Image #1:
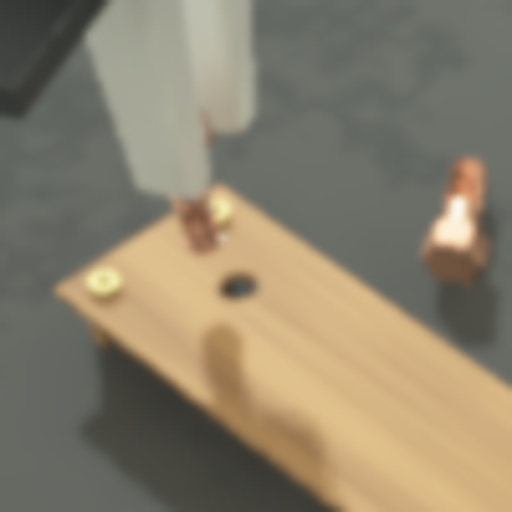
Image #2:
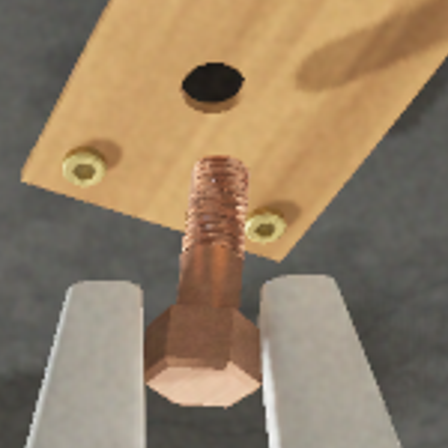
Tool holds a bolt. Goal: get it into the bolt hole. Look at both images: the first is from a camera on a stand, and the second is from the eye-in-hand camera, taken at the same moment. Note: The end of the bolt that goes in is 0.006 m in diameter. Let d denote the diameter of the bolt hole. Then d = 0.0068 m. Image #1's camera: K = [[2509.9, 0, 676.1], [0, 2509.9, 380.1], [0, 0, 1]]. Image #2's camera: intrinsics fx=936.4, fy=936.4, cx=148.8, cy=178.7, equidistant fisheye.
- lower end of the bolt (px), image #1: (205, 246)
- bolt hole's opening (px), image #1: (237, 286)
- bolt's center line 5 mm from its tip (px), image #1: (198, 219)
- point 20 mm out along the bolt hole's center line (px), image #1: (223, 192)
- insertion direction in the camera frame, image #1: [-0.02, 0.69, 0.72]
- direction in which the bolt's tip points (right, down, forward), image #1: [0.12, 0.81, 0.57]
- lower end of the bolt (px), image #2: (221, 171)
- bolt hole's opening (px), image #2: (213, 88)
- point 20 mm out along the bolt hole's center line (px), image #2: (228, 229)
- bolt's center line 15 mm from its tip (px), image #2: (208, 302)
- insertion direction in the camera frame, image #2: [-0.01, -0.69, 0.72]
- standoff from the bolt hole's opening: 0.008 m
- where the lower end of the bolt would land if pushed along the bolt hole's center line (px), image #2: (216, 121)
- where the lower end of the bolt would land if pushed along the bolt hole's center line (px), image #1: (211, 281)
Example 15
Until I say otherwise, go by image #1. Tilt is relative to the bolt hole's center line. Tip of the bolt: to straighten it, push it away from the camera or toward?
Away
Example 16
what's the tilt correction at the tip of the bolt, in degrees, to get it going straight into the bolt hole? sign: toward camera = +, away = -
-12°
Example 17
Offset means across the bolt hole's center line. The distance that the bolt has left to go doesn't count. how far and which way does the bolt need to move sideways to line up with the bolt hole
4 mm right
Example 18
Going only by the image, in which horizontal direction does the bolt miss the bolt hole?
Leftward
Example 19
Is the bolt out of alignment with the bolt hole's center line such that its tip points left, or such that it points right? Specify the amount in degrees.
5 degrees right
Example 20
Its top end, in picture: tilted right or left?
left
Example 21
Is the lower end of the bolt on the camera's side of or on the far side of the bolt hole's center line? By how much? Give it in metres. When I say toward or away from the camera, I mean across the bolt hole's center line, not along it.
0.002 m to the far side
